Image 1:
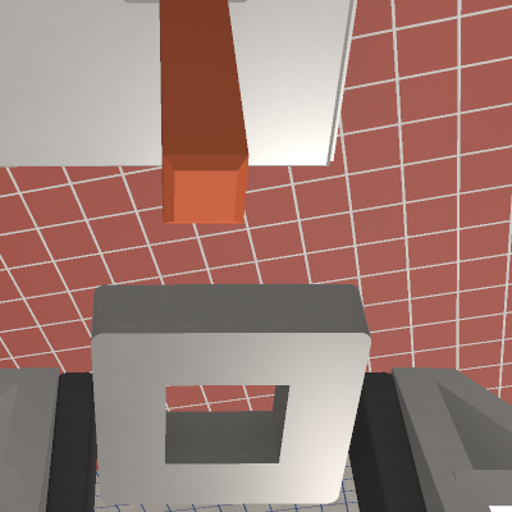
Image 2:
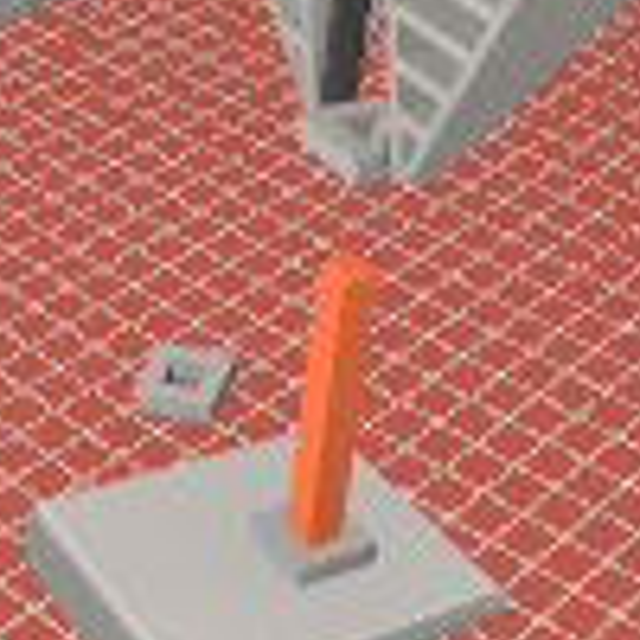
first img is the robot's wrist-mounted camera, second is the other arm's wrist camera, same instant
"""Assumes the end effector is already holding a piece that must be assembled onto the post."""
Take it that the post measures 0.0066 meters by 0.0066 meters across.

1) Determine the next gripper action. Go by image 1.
It's lined up and straight, so guide it straight on.
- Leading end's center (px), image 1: [220, 373]
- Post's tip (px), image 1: [205, 196]
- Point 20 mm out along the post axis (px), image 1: [218, 383]
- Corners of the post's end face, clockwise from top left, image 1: [174, 170], [237, 170], [234, 221], [173, 221]
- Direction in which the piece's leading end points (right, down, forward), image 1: [-0.01, -0.67, 0.74]
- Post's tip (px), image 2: [350, 263]
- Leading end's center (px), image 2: [366, 153]
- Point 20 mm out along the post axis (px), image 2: [367, 147]
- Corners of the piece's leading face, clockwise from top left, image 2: [293, 138], [380, 121], [440, 168], [352, 187]
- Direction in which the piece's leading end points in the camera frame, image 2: [-0.15, 0.92, 0.35]
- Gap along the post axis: 19 mm
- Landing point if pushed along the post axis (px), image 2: [351, 264]
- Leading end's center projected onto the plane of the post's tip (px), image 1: [207, 197]

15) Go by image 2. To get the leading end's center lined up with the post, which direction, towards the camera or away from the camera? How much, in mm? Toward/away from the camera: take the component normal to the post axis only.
0 mm
